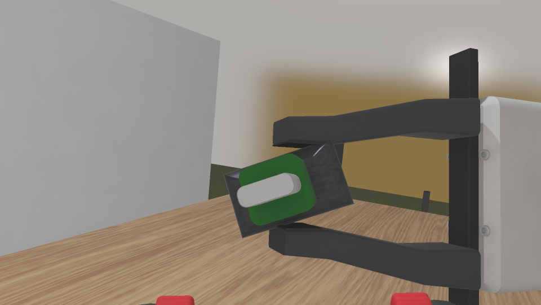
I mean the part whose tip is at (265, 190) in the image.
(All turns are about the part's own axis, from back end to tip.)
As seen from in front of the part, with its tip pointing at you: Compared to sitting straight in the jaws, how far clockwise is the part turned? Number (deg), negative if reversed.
-20
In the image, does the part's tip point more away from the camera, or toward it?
toward
